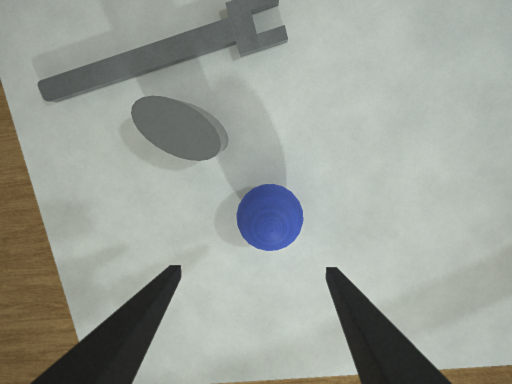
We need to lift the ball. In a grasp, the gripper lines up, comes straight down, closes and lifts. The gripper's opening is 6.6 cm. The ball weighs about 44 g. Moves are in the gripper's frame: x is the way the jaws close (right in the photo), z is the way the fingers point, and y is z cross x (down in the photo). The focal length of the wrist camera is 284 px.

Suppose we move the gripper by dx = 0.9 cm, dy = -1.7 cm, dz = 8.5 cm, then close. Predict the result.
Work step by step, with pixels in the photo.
Open fingertips: (225, 191) and (315, 191)
Their height above the table: 3.5 cm
Way in: clear.
The fingers overlap it by 0.8 cm from their tips.
They meet a corner or a slope.
That's too steep for friction to hold.
Answer: It slips out as the fingers close.
